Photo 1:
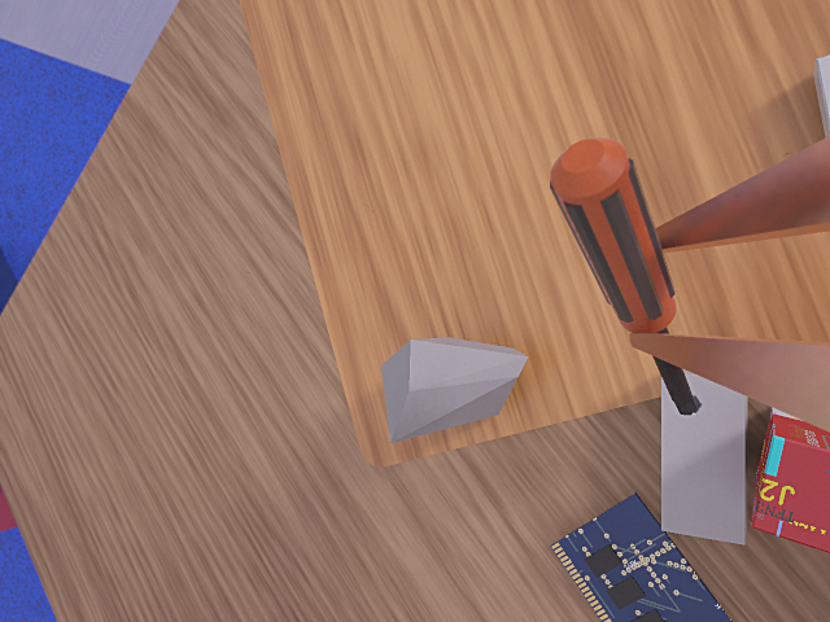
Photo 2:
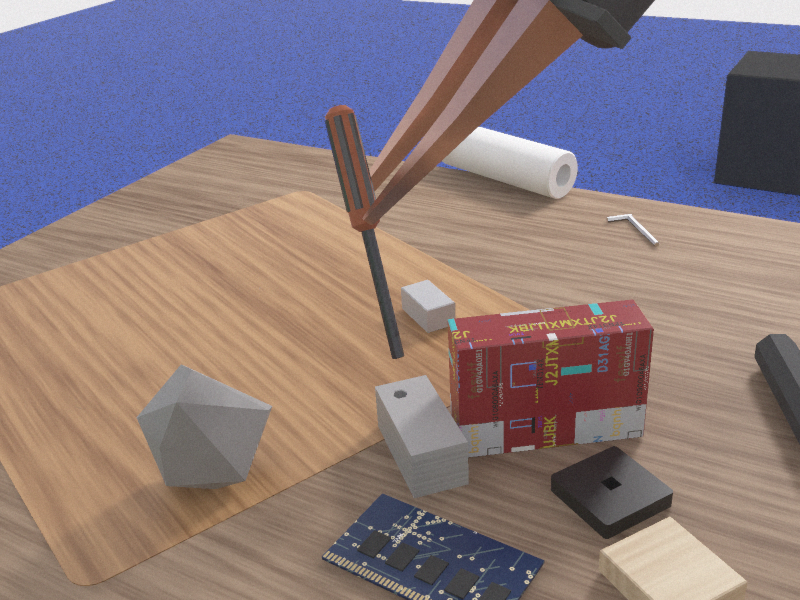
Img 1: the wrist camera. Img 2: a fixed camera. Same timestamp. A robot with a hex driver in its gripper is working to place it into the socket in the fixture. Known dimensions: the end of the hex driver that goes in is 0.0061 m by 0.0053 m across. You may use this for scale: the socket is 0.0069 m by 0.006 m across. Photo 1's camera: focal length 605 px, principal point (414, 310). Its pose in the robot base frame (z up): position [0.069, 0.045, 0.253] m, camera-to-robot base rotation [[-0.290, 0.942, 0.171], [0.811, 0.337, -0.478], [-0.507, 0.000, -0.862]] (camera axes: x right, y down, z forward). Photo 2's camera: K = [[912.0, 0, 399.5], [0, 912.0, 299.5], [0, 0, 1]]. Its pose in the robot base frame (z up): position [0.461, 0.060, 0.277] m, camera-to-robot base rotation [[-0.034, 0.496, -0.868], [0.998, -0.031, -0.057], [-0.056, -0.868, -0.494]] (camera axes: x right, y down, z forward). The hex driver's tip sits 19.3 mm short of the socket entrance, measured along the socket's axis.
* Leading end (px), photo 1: (686, 407)
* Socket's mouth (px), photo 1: (690, 404)
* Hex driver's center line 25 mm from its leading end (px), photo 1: (673, 375)
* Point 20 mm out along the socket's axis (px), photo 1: (683, 412)
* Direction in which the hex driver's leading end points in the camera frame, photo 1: [0.48, 0.48, 0.73]
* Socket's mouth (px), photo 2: (399, 393)
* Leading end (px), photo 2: (398, 357)
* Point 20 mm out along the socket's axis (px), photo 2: (397, 358)
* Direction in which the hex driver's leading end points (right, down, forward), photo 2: [0.24, 0.97, 0.04]
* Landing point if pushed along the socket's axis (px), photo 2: (400, 391)
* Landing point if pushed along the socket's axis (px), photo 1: (693, 400)
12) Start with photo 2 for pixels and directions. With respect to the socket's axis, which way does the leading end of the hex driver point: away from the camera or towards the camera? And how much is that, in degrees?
28 degrees towards
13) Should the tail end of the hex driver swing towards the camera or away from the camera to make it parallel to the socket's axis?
Towards
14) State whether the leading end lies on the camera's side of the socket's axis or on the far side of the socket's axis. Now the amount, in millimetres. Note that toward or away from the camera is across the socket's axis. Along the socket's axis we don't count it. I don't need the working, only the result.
1.8 mm to the far side
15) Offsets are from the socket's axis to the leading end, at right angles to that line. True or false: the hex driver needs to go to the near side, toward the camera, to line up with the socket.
True
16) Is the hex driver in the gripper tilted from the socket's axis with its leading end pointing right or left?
Right
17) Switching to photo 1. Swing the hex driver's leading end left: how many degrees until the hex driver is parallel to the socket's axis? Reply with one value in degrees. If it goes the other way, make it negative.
2
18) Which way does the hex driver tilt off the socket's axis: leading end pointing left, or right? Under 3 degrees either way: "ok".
ok
